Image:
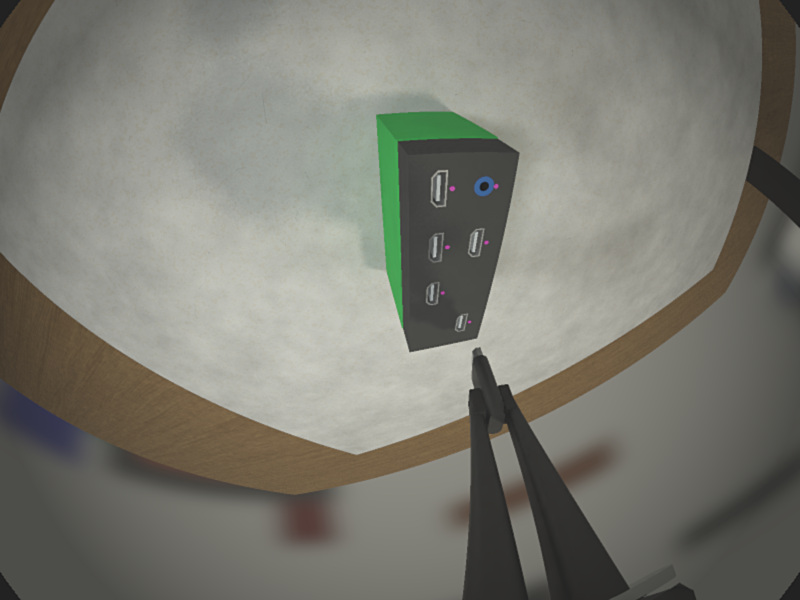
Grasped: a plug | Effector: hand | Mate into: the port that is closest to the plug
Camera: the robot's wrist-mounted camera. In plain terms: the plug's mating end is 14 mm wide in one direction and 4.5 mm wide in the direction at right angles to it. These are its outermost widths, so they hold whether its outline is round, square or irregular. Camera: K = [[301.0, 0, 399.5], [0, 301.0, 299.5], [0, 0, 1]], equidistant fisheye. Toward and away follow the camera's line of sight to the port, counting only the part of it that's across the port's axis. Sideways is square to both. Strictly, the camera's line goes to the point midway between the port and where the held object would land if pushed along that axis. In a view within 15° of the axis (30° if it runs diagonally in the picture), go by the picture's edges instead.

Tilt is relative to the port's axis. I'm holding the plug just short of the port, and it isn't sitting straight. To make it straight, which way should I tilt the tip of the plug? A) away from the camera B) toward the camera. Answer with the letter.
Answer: B
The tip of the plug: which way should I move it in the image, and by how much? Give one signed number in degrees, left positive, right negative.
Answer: 3.3°
